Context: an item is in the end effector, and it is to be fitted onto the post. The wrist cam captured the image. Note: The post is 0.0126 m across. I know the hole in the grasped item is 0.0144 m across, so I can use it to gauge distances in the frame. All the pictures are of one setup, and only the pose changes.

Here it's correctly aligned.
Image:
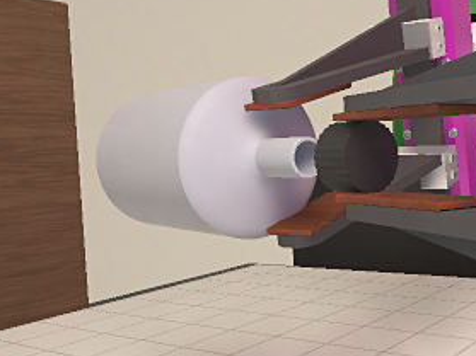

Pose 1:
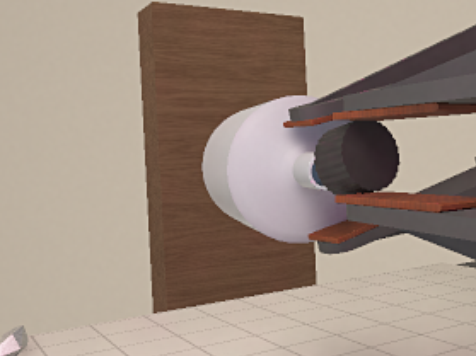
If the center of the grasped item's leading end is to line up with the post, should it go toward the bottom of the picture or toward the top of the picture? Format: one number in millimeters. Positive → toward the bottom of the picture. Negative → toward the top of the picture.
3
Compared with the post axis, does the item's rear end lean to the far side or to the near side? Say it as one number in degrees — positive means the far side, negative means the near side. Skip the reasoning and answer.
16.8
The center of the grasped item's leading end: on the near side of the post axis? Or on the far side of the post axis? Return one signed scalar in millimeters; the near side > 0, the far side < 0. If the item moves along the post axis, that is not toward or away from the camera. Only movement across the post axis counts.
4
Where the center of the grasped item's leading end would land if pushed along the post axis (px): x=315, y=161
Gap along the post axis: 27 mm

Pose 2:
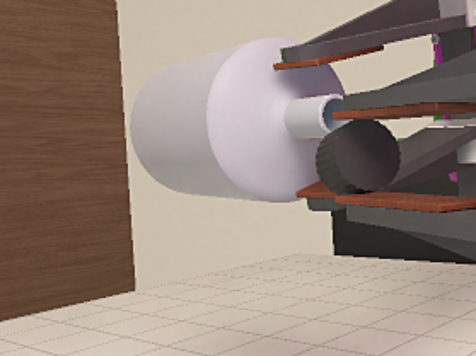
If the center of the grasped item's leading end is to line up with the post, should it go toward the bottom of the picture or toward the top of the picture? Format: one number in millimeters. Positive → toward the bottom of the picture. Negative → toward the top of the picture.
-14
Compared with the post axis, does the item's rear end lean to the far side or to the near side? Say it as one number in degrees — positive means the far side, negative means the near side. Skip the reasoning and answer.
-10.2
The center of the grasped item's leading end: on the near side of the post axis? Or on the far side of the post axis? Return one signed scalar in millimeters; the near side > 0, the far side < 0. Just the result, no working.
2
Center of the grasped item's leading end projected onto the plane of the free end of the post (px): x=334, y=163
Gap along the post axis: 6 mm

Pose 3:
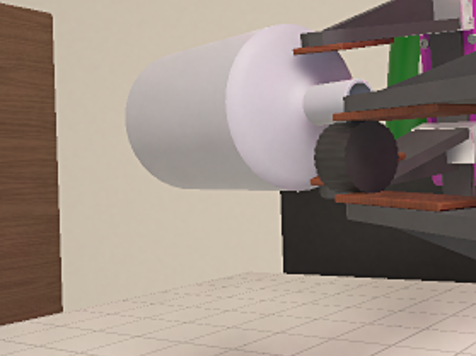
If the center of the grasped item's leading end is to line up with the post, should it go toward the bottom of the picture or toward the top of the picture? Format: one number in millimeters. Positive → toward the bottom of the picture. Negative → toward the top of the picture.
-16
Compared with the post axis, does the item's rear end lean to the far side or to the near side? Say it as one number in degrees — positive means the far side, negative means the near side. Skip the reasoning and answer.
-2.3
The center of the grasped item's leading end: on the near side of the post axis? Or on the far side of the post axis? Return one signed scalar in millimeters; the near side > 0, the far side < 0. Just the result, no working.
10
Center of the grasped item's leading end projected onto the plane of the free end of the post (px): x=340, y=157
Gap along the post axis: 1 mm
